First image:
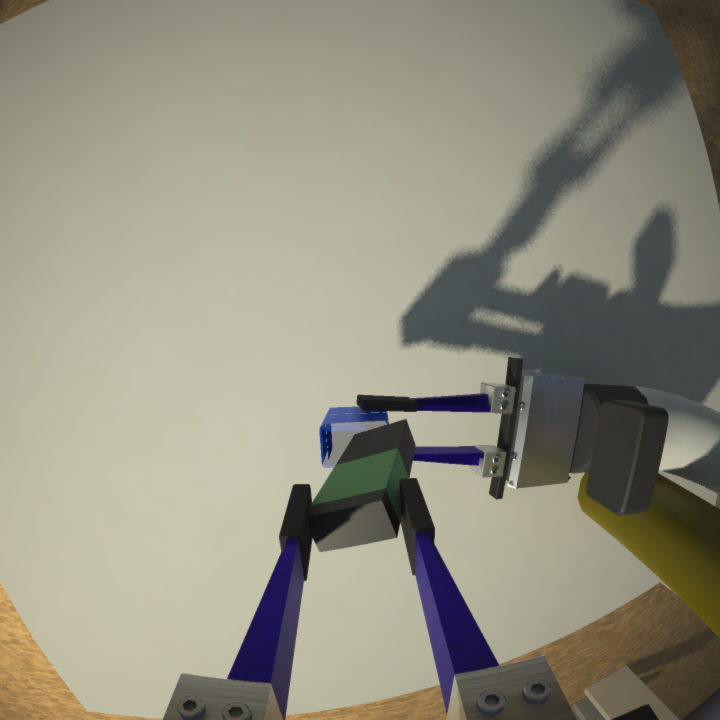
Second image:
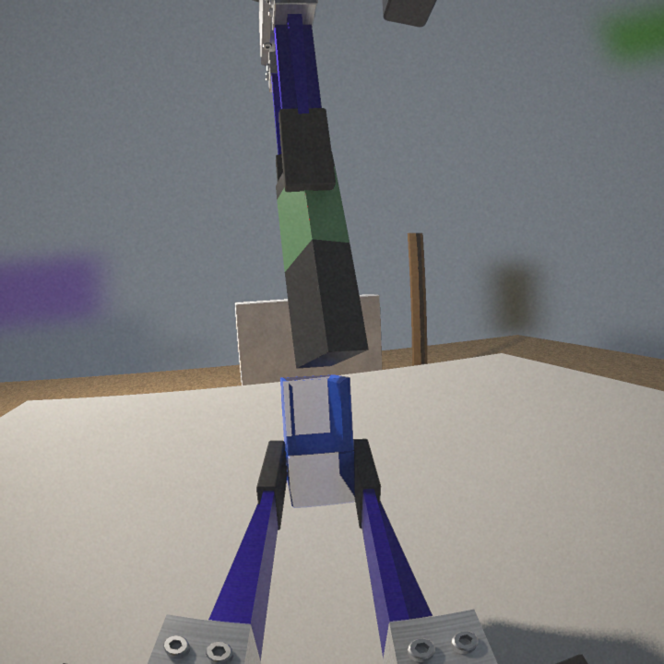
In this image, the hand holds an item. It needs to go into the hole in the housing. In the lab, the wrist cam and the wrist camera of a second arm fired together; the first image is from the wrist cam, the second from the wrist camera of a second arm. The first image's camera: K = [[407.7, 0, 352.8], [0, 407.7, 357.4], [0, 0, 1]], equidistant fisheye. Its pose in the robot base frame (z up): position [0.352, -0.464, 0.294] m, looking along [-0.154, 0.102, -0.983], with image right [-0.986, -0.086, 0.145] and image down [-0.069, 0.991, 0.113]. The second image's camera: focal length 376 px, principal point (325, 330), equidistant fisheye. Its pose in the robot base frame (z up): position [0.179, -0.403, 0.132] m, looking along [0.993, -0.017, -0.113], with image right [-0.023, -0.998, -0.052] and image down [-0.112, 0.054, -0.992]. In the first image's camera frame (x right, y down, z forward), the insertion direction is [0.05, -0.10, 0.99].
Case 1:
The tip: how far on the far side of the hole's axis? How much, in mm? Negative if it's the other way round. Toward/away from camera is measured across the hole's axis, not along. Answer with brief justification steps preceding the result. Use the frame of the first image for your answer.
The first image: tip at (385, 439), hole at (355, 446)
The second image: tip at (330, 360), hole at (311, 377)
Let g be the gap along the axis, d the offset away from the first image's camera, and s the offset to the right in the first image
s ≈ 14.7 mm
In the first image it looks -5.5 mm out along the axis: 0.31 g + 0.94 d - 0.11 s = -5.5
In the second image it looks 5.6 mm out along the axis: 1.0 g - 0.04 s = 5.6
Solving: g = 6.2 mm, d = -6.2 mm
So: -6.2
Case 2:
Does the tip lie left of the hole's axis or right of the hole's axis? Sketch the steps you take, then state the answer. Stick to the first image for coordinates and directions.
Tip at (385, 439), hole at (355, 446)
Gap along the axis ≈ 6.2 mm
Pushed straight in, it lands at (384, 436)
Its miss has a component of 29.1 px right
Scale that way ≈ 1.98 px/mm
Offset = 29.1 / 1.98 = 14.7 mm
So: right
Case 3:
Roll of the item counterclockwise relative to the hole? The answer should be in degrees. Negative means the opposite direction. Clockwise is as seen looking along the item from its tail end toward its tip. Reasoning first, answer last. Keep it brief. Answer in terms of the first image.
Across its tip, its midline runs from (359, 447) to (411, 431)
Matched to the hole, that would run from (357, 439) to (412, 439)
So it's rolled about 18° counterclockwise
So: 18
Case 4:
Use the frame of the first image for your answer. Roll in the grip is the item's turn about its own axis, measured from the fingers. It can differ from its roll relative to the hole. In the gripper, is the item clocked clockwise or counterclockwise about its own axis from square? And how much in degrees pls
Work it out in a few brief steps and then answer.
Across its tip, its midline runs from (359, 447) to (411, 431)
Square in the fingers, that would run from (357, 439) to (412, 440)
So it's rolled about 18° counterclockwise
So: 18° counterclockwise
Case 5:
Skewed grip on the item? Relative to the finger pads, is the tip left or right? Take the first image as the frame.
right
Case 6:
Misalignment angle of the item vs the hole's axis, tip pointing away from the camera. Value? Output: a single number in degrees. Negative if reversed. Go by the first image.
-4
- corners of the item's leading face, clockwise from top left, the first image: (354, 434), (406, 418), (415, 445), (364, 459)
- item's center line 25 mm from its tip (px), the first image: (376, 460)
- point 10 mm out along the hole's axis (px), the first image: (354, 452)
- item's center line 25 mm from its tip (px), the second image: (320, 290)
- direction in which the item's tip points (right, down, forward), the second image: [0.14, 0.96, -0.24]
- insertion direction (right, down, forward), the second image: [0.06, 0.99, -0.09]
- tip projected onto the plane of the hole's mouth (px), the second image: (331, 378)
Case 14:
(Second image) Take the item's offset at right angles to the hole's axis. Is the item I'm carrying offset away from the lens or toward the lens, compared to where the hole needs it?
It's offset toward the lens.
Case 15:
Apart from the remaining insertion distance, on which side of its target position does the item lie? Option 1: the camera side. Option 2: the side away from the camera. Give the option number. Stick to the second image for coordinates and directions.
1
